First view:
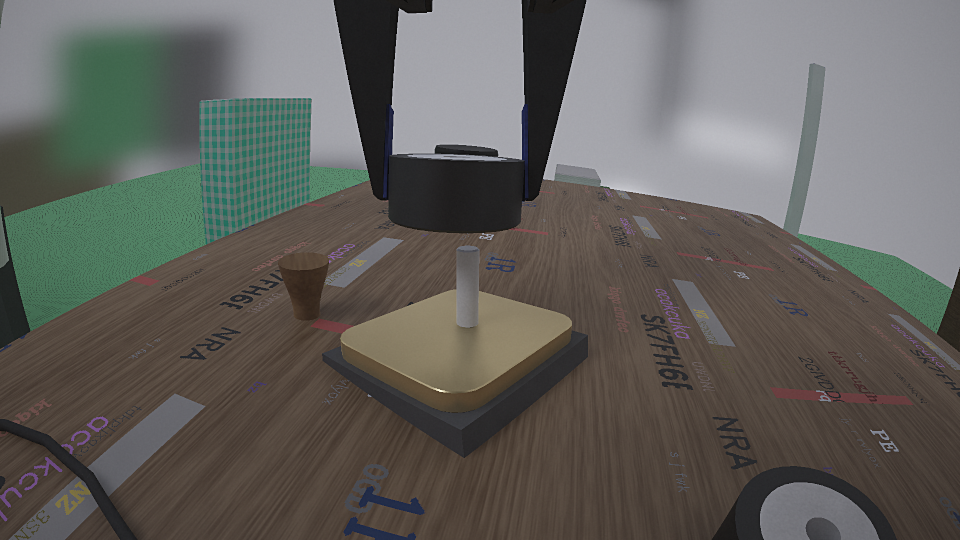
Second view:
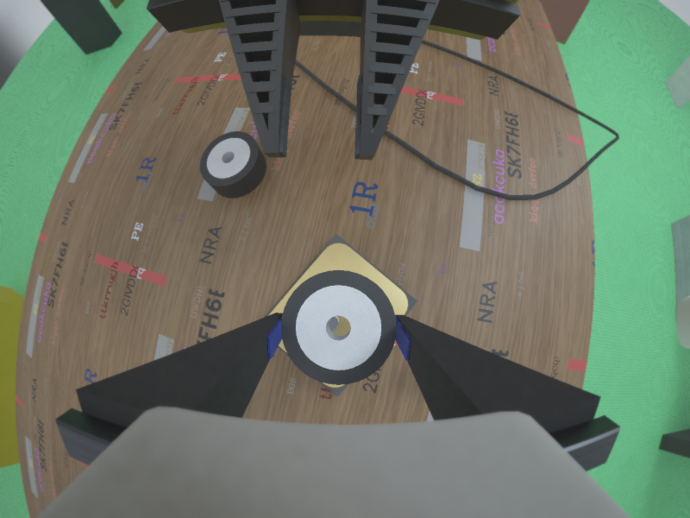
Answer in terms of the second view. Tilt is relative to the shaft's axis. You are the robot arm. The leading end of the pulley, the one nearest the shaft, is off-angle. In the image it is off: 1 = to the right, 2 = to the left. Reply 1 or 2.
1
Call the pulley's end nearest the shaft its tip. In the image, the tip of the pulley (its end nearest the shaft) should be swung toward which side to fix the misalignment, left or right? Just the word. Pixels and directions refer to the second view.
left
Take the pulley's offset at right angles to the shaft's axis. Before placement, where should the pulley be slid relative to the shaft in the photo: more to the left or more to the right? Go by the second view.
It should be slid more to the left.
